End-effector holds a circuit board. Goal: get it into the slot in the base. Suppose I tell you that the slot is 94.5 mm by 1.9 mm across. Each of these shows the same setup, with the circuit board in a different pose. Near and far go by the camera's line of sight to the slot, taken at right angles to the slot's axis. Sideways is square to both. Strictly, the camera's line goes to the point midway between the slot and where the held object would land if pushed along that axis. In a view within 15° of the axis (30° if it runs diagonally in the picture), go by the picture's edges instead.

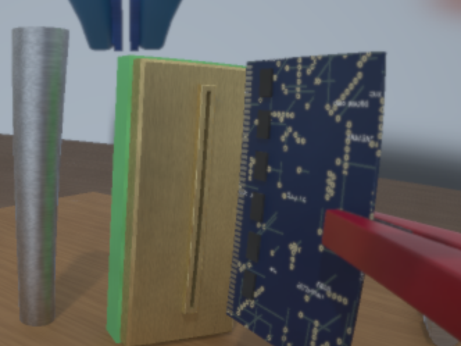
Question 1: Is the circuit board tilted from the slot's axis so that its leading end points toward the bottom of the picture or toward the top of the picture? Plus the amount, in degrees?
3° down
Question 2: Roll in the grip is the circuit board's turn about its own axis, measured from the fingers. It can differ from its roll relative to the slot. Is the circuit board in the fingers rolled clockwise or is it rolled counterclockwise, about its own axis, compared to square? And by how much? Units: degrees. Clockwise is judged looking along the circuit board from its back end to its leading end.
1° clockwise
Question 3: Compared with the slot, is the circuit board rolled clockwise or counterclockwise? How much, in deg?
1° clockwise
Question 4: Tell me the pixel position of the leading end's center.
x=239, y=192
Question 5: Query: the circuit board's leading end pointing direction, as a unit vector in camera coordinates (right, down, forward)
[-0.35, -0.19, 0.92]

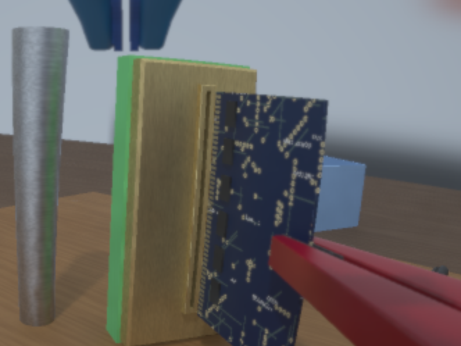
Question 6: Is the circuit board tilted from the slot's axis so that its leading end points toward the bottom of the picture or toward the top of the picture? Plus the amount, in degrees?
0°
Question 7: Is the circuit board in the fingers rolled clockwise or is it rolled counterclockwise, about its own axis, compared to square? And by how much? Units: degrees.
0°
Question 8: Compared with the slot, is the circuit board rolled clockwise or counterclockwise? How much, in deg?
0°
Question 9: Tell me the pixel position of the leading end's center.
x=209, y=208
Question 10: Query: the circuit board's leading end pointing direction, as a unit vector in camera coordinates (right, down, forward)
[-0.33, -0.24, 0.92]

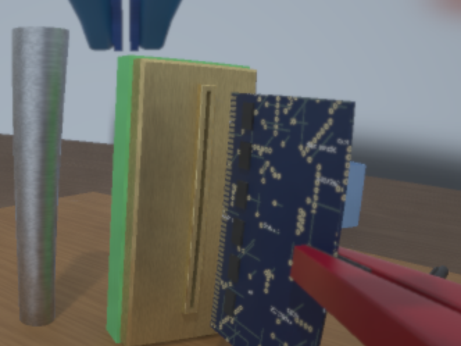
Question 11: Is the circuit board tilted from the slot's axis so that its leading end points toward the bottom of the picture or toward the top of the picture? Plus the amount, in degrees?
0°
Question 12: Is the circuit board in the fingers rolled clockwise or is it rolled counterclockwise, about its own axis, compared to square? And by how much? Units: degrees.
0°
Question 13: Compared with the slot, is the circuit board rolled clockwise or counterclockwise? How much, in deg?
0°
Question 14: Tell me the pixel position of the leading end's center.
x=223, y=215
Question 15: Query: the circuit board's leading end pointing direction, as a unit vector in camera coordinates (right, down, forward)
[-0.32, -0.23, 0.92]

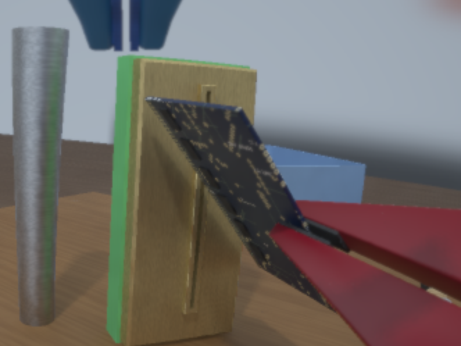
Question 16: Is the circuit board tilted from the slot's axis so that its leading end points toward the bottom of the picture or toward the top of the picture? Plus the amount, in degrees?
1° up
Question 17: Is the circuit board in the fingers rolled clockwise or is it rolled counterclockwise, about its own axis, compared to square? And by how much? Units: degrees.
7° clockwise
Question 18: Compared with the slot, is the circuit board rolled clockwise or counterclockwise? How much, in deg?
40° counterclockwise
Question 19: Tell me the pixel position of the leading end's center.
x=209, y=189
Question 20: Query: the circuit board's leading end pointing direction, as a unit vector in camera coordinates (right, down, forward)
[-0.34, -0.25, 0.91]

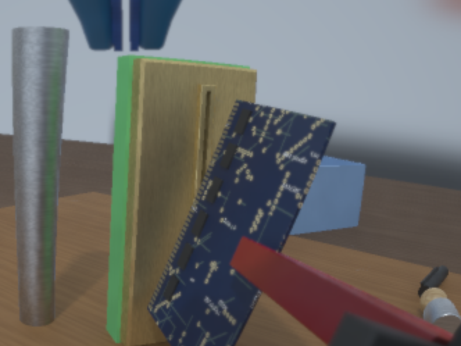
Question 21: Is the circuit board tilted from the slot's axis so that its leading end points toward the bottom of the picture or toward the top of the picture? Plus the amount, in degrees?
5° up
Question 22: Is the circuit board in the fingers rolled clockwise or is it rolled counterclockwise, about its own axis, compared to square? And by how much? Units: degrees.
3° counterclockwise
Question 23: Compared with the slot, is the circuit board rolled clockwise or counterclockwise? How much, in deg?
19° clockwise
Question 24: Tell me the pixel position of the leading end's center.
x=192, y=207
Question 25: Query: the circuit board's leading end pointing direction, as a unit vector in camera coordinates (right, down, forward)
[-0.24, -0.29, 0.93]

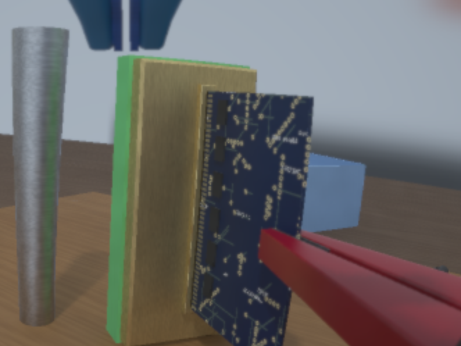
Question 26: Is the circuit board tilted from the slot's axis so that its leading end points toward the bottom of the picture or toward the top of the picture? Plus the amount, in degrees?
0°
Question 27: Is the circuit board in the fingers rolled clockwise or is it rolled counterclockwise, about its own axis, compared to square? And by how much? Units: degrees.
0°
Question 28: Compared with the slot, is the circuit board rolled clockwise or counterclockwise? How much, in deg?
0°
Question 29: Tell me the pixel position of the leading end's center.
x=202, y=205
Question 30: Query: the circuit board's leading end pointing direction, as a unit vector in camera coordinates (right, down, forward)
[-0.32, -0.23, 0.92]

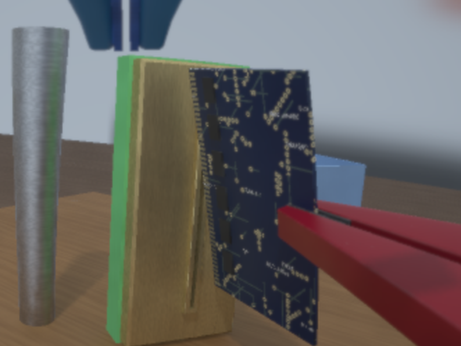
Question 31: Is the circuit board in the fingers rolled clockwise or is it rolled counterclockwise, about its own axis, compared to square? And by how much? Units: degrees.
0°
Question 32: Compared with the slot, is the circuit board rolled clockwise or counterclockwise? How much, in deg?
14° counterclockwise
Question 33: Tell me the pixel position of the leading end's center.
x=205, y=183
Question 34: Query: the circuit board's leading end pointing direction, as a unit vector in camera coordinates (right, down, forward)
[-0.41, -0.24, 0.88]

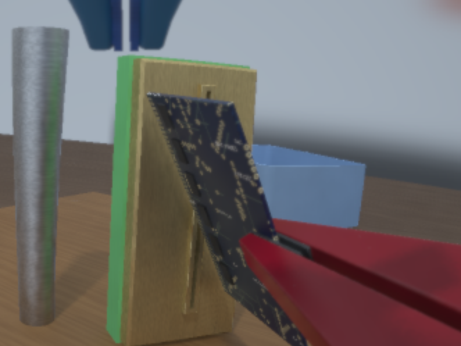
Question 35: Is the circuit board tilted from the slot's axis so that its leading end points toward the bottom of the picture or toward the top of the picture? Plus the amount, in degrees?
2° up
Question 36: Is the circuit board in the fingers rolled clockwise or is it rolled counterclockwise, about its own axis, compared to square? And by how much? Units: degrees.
1° clockwise
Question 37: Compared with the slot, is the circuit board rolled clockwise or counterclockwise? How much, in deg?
27° counterclockwise
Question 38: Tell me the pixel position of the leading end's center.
x=191, y=199
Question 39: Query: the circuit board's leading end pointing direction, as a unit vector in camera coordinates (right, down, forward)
[-0.29, -0.26, 0.92]
